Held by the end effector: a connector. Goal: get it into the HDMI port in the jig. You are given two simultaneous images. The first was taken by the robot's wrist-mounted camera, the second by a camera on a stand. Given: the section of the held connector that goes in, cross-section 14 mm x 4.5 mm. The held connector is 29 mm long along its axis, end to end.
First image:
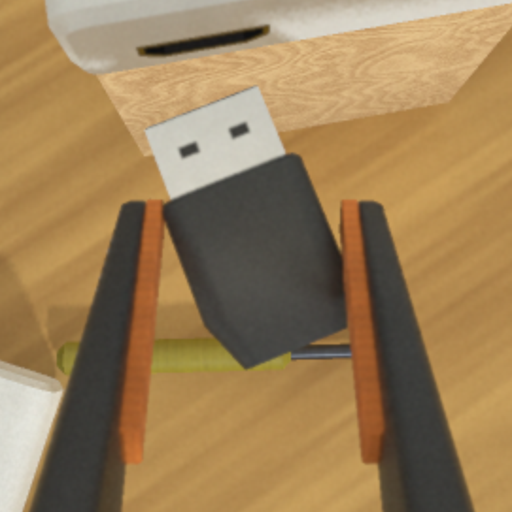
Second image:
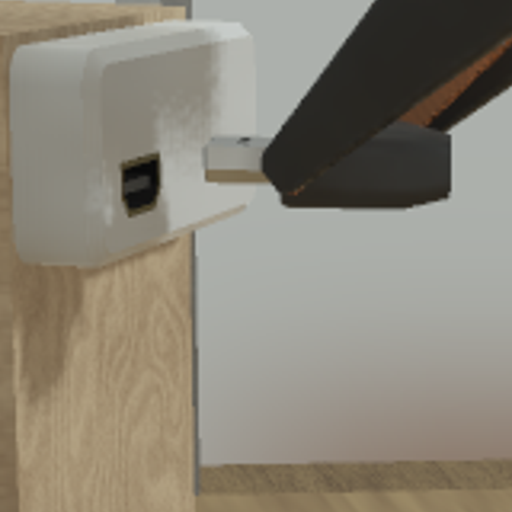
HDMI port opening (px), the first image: [204, 42]
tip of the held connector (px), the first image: [201, 109]
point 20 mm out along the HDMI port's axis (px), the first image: [232, 204]
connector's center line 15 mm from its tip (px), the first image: [249, 229]
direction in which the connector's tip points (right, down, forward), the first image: [-0.37, -0.90, 0.23]
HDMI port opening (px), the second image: [141, 185]
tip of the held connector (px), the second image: [208, 159]
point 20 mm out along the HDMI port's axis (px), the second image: [301, 192]
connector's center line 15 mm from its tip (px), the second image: [333, 163]
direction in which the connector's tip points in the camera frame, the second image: [-1.00, -0.01, -0.06]
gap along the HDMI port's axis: 8.9 mm
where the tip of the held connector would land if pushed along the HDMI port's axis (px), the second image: [136, 156]
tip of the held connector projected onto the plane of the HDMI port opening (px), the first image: [189, 37]
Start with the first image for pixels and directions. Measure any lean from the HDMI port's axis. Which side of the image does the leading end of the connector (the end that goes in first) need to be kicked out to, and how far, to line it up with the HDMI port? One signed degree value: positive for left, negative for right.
-11.5°
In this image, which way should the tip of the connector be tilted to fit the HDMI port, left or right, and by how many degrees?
Right, 11.5 degrees
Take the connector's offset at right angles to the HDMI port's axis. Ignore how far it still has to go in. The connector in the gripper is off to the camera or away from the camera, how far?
To the camera, 3.5 mm.
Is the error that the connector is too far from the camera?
No
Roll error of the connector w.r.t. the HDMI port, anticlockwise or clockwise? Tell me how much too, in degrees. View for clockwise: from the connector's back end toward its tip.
0.0°
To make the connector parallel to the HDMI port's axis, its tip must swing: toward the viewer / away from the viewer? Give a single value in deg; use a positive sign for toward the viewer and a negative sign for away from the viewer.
-0.3
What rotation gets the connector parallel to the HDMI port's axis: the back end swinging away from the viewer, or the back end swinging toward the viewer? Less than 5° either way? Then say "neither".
neither
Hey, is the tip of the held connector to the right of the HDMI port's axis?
no
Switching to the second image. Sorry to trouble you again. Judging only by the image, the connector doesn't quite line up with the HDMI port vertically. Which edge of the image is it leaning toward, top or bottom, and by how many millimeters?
Top, 3.4 mm
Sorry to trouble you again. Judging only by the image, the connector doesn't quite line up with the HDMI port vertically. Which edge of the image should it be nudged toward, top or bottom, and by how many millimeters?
Bottom, 3.4 mm
